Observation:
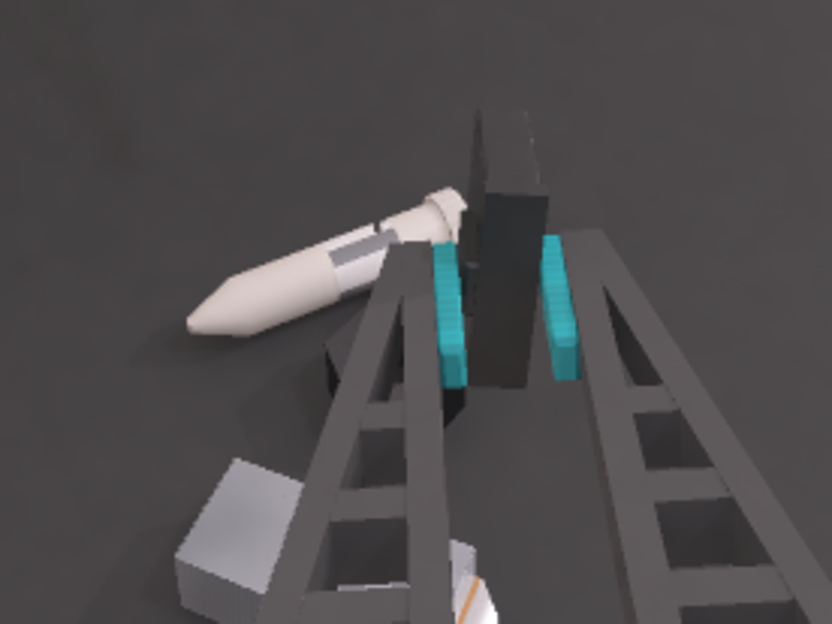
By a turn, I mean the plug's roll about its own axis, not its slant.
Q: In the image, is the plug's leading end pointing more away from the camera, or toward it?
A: away
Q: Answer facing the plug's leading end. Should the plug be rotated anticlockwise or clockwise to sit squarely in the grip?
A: clockwise
